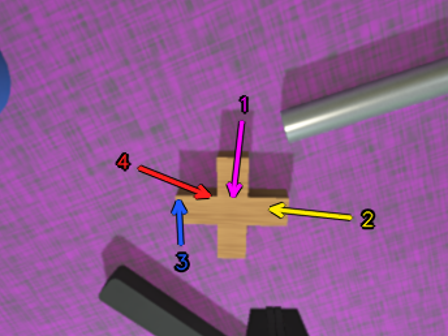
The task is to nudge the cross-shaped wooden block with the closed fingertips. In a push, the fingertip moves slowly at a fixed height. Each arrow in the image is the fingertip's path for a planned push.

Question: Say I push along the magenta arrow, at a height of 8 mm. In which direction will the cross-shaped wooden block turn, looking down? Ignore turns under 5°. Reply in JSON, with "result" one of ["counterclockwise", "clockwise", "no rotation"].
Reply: {"result": "no rotation"}
